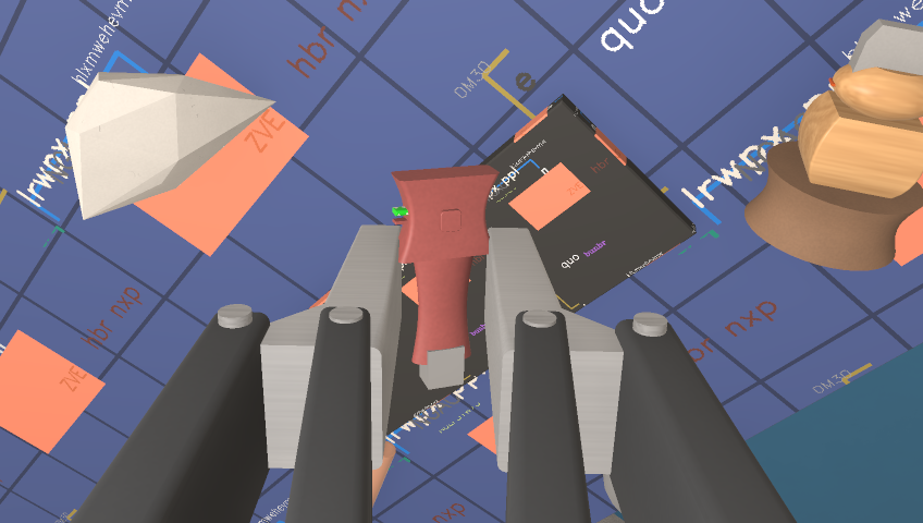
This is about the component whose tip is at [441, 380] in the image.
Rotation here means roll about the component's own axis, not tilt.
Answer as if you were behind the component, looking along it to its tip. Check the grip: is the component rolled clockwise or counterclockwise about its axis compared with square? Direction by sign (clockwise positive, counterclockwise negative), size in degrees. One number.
-20
